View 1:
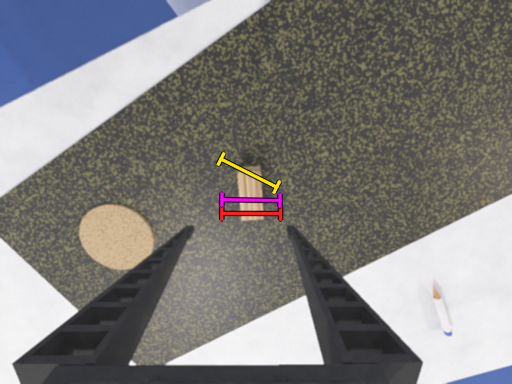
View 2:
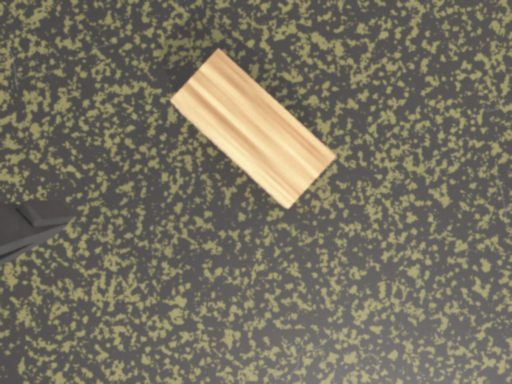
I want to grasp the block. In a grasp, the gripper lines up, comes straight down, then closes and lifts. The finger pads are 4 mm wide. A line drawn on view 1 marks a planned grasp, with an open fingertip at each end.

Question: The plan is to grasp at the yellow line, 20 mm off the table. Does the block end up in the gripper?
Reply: No.
